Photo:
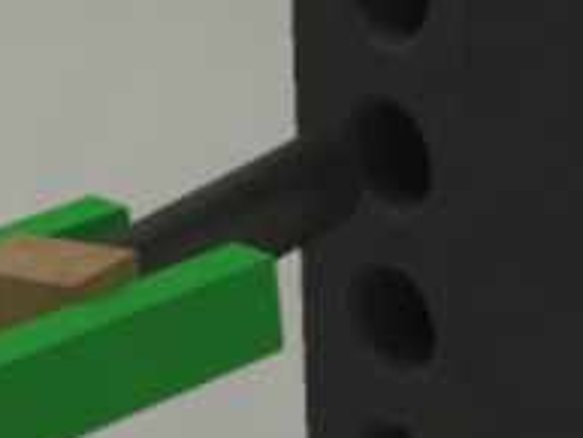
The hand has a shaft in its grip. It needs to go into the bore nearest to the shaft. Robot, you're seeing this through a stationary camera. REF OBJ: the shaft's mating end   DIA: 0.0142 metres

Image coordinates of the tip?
[320, 178]

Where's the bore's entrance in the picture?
[386, 159]

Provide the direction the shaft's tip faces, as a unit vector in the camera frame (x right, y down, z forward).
[0.49, -0.26, 0.83]

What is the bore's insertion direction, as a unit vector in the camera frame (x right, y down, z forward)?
[0.73, -0.22, 0.65]

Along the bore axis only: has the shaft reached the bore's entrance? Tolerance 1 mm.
No

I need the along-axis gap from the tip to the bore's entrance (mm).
11.6 mm

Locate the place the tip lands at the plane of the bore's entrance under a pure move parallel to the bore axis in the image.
[378, 159]

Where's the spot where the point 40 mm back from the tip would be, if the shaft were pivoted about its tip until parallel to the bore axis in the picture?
[95, 252]

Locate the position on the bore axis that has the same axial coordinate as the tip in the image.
[328, 178]

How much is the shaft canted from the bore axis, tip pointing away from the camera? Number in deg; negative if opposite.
16

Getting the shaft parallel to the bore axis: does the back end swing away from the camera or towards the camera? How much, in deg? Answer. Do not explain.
Away, 16°

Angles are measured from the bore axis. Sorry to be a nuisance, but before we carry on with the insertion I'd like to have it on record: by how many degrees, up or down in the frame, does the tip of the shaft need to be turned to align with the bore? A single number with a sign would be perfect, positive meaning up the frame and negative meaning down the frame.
-7°

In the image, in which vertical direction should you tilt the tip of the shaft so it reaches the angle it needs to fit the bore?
Down

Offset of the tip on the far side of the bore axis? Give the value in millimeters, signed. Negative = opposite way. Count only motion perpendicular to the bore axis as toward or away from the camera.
1.8

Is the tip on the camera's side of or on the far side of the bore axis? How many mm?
Far side, 1.8 mm
